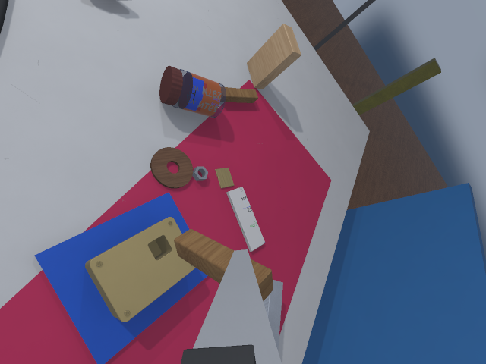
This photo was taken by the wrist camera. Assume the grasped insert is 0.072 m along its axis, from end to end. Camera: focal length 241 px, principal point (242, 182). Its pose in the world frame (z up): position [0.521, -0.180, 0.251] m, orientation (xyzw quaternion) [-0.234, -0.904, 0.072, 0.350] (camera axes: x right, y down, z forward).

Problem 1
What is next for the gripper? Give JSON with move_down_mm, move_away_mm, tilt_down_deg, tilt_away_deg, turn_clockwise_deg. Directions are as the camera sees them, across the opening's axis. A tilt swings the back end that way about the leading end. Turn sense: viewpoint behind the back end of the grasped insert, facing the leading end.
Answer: {"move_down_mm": -0.7, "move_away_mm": -1.1, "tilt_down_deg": -29, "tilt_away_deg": -10, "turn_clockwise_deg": 0}
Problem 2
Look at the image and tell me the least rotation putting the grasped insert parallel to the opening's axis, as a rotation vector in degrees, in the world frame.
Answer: [30, 0, 0]
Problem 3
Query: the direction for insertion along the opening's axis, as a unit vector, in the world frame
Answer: [0.00, 0.00, -1.00]
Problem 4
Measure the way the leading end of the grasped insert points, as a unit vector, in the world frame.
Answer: [-0.01, -0.51, -0.86]
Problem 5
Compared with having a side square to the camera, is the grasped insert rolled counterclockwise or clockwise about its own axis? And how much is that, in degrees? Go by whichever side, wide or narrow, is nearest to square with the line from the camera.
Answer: 34 deg clockwise
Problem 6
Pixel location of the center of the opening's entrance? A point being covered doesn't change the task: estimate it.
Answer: (160, 247)
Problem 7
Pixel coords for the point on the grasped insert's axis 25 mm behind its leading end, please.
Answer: (207, 255)
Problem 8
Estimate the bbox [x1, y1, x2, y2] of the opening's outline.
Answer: [147, 234, 172, 261]
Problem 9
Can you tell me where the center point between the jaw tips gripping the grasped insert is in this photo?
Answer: (242, 265)
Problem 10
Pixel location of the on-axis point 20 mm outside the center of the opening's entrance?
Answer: (169, 245)
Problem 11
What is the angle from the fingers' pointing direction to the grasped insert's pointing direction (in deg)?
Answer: 49
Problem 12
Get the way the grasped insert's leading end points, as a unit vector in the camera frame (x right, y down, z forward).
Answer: [-0.75, -0.19, 0.63]
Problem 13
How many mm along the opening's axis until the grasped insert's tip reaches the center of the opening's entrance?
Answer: 47.1 mm
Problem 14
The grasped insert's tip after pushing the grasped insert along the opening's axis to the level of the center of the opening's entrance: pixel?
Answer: (161, 247)
